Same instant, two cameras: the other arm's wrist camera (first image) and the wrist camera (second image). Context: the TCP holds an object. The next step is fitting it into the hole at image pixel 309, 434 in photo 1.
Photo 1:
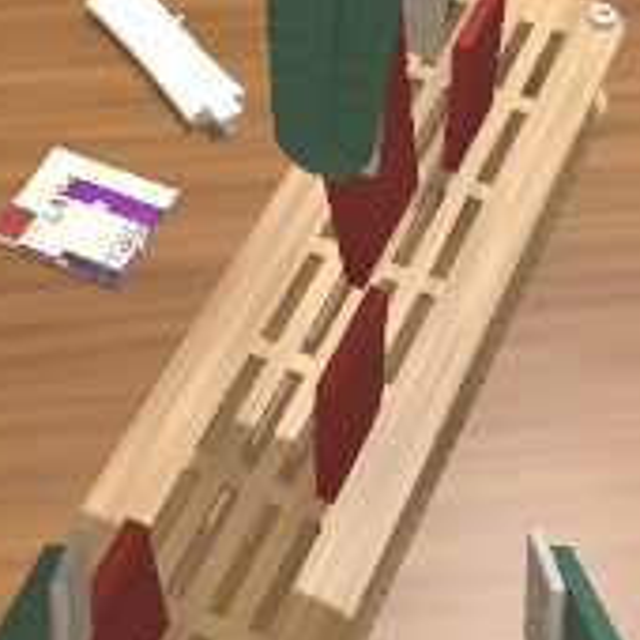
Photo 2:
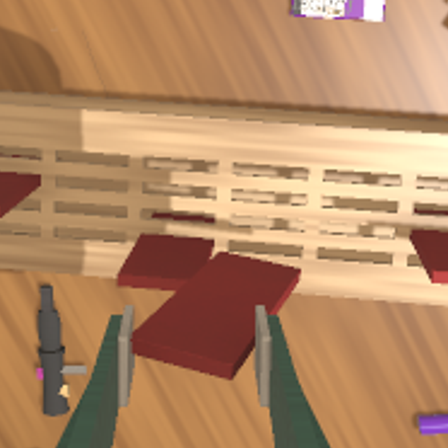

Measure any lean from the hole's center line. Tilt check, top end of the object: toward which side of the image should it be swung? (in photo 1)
Right
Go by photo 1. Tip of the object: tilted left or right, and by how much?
Right by 5.4°
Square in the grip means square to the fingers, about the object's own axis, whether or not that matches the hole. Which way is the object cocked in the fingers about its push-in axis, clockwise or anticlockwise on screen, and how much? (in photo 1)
clockwise, 6.1°
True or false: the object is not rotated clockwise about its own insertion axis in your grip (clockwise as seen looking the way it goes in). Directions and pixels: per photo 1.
False
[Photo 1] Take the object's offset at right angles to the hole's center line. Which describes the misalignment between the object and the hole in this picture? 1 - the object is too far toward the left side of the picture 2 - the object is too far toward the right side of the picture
2
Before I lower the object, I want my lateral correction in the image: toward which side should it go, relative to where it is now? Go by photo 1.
The left.
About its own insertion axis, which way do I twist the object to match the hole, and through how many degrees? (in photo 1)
Counterclockwise, through 3.5 degrees.
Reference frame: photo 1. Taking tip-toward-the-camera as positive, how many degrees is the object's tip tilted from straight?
-12.3 degrees
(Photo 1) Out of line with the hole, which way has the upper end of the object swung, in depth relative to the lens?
Toward the lens
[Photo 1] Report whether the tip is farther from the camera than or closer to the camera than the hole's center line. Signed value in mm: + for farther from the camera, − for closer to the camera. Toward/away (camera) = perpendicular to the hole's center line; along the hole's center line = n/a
22.0
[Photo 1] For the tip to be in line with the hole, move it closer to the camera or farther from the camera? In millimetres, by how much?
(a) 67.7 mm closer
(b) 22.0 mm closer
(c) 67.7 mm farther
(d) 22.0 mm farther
b
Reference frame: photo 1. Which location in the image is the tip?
[383, 234]
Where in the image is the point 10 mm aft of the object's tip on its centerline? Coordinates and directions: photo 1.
[379, 208]
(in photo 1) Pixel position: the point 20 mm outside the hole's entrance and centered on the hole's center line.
[308, 373]
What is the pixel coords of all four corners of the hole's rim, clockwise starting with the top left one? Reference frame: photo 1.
[326, 382], [344, 389], [292, 488], [274, 480]
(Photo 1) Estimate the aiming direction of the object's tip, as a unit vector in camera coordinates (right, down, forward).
[0.09, 0.42, 0.90]
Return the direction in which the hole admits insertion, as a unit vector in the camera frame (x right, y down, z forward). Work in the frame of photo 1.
[0.00, 0.60, 0.80]
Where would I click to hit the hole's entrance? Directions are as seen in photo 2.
[178, 216]
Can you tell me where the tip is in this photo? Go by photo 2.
[259, 265]
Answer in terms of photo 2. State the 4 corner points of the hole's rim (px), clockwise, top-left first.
[141, 207], [215, 213], [215, 225], [141, 219]
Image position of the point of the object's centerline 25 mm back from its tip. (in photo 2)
[231, 298]
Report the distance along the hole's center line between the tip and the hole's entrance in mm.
29.6 mm
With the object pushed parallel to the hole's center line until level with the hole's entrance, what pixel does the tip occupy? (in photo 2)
[262, 231]
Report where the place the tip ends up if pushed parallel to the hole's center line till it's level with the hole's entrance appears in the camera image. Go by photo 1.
[378, 332]
